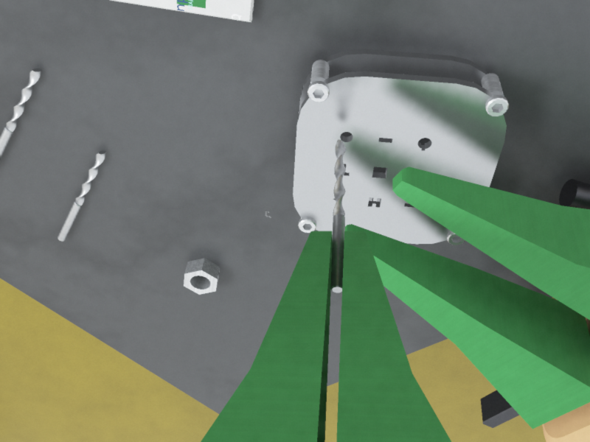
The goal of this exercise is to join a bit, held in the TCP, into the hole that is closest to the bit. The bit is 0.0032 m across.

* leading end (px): (340, 143)
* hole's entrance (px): (346, 137)
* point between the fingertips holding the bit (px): (338, 237)
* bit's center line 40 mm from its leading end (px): (338, 256)
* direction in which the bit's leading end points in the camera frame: [0.06, -0.78, 0.63]
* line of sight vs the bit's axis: 44°
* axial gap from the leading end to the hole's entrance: 6.4 mm
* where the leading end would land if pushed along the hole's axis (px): (341, 130)

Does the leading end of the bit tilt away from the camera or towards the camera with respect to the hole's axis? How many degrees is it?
towards, 8°

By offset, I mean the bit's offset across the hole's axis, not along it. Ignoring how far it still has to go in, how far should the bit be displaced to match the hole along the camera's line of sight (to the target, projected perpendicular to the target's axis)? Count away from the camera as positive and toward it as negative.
+2.5 mm

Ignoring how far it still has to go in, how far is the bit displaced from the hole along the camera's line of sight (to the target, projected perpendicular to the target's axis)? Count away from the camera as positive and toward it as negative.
-2.5 mm

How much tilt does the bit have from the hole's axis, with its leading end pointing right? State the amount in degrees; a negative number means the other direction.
0

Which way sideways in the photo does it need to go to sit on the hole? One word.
right
